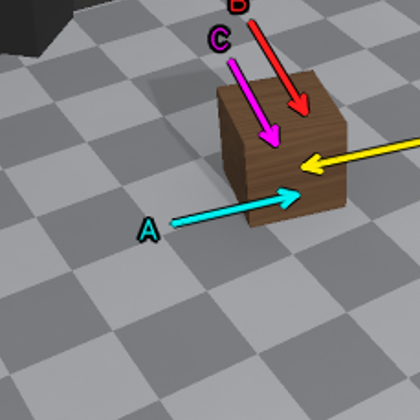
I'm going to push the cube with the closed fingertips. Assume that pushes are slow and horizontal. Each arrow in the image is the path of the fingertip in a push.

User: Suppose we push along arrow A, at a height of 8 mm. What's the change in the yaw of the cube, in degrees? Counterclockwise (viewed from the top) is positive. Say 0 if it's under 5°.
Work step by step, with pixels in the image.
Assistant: The push goes from (173, 223) to (296, 195).
In the image, it goes mostly right.
The center of mass is at (281, 147). Projected to the push's height, it's at (282, 169).
The push's line passes below the center of mass.
Pushing right, below the center of mass, turns it counterclockwise.
Answer: 55
